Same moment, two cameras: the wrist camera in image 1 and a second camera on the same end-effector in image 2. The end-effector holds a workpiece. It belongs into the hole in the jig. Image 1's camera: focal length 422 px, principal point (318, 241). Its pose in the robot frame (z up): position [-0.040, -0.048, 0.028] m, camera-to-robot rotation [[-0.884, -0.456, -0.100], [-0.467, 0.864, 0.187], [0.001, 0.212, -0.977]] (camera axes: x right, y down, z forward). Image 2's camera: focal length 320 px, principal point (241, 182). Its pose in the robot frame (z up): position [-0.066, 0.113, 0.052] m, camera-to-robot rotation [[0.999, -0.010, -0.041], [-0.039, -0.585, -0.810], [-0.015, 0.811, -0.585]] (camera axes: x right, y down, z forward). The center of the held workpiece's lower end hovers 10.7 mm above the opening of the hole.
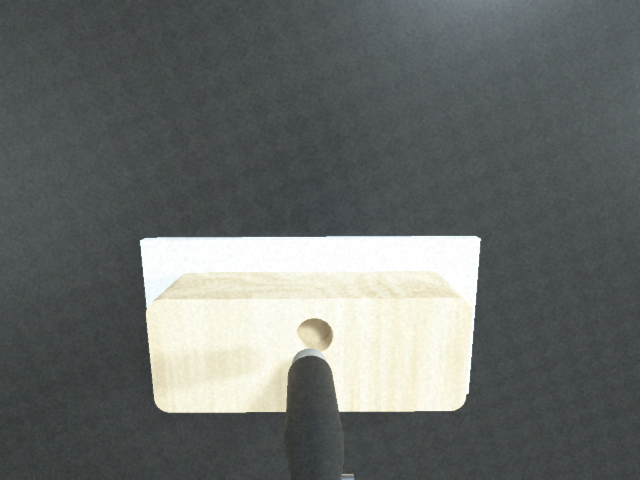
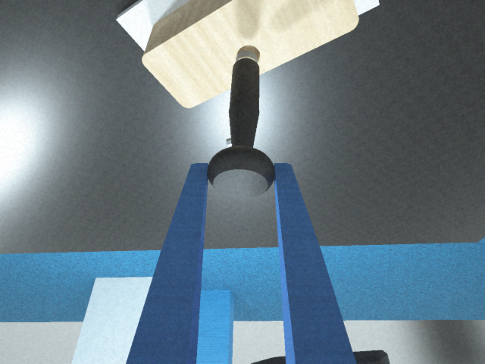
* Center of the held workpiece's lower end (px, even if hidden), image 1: (309, 363)
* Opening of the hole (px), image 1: (314, 336)
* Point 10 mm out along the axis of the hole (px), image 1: (314, 349)
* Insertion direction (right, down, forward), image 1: [0.00, -0.21, 0.98]
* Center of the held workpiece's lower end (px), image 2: (246, 59)
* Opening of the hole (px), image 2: (248, 56)
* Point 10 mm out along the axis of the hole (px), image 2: (248, 67)
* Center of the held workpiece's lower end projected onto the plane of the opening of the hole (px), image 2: (246, 47)
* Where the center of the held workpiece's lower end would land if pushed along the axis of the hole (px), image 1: (309, 348)
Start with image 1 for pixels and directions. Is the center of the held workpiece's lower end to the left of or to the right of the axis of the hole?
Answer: Left
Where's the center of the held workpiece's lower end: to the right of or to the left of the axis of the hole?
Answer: Left
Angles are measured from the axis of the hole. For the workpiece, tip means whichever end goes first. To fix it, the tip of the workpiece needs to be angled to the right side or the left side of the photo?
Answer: It needs to be angled to the right side.
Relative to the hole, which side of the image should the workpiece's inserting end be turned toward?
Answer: Right
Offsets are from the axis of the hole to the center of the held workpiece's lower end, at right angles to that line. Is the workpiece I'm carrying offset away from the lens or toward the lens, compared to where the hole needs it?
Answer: It's offset away from the lens.
